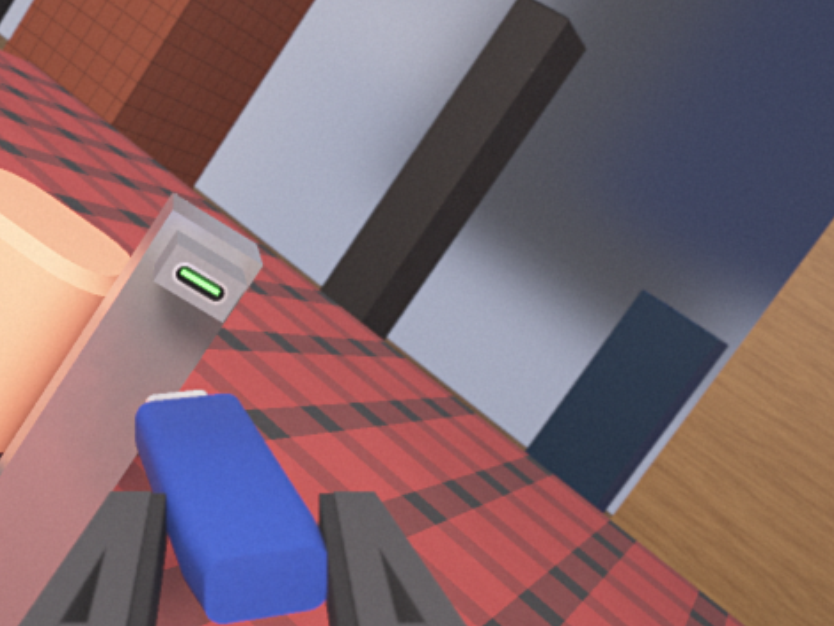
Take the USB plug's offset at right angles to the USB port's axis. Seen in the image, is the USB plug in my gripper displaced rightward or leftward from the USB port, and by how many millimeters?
Leftward, 4.1 mm
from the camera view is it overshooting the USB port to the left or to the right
to the left
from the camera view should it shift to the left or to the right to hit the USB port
to the right
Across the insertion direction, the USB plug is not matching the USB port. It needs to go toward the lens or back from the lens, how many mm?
Toward the lens, 6.7 mm.
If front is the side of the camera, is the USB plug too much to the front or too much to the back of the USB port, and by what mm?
Too much to the back, 6.7 mm.
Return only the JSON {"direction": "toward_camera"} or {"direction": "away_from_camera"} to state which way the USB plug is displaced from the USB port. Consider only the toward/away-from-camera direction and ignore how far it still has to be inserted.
{"direction": "away_from_camera"}
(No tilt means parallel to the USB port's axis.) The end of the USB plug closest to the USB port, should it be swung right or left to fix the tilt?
It should be swung right.
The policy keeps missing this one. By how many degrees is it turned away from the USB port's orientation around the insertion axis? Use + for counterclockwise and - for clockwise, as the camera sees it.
33.0°
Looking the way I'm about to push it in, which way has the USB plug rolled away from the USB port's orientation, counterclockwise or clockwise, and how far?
Counterclockwise, 33.0°.
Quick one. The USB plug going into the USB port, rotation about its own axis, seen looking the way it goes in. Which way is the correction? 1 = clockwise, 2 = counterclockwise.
1
